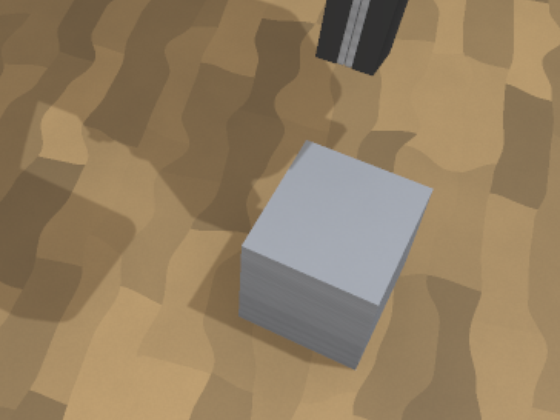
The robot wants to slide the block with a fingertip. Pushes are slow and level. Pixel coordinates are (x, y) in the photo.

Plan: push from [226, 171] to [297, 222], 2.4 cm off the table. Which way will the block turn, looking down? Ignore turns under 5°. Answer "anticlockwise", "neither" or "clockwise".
neither
